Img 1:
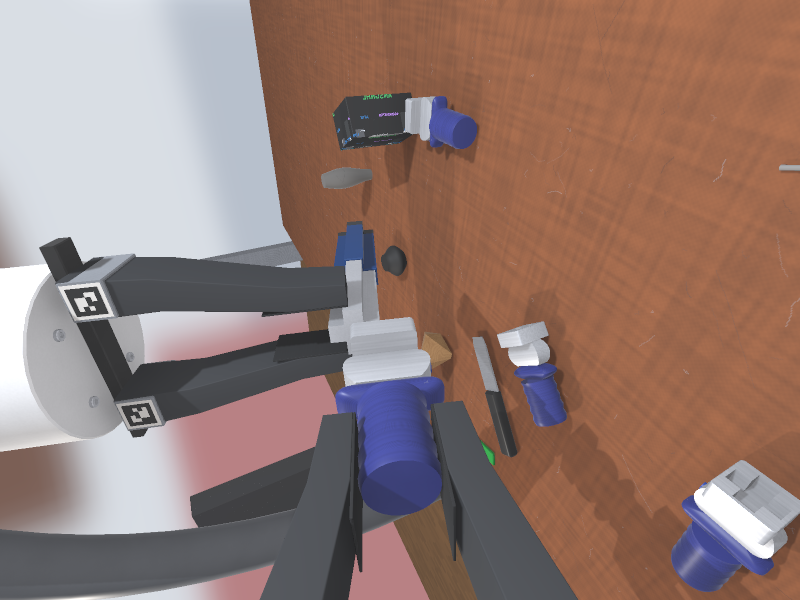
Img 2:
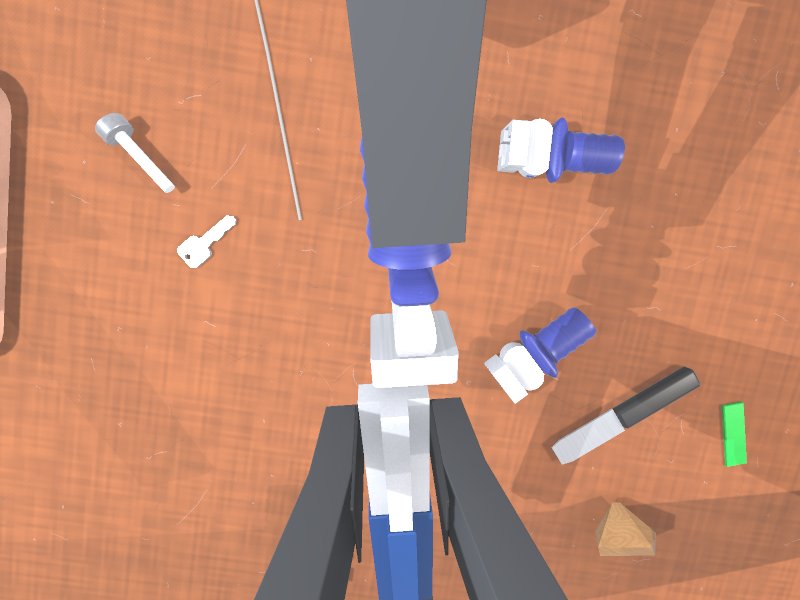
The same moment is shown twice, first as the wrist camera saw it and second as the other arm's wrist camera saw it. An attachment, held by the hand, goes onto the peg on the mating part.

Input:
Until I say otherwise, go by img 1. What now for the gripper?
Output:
Shift the attachment 12.8 mm left and 6.6 mm to the near side. Then slide it straight on.
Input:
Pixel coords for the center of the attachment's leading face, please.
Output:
[384, 346]
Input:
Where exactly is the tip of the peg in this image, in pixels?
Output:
[355, 332]
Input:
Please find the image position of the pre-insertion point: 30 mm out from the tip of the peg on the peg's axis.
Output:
[354, 373]
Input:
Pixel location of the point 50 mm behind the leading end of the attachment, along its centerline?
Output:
[394, 427]
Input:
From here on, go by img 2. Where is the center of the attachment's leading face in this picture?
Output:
[412, 360]
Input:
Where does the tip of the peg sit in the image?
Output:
[393, 391]
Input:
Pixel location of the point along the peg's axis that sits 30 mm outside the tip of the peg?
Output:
[388, 312]
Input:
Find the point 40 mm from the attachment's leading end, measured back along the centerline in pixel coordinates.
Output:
[409, 254]
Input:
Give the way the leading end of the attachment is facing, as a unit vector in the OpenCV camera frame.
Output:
[0.03, 0.87, 0.49]
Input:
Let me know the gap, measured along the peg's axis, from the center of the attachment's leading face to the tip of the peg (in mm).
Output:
2.4 mm
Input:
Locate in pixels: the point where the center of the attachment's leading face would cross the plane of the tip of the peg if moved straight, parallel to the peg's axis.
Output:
[412, 365]
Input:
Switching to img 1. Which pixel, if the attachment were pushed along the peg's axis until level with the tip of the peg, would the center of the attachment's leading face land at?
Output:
[384, 343]
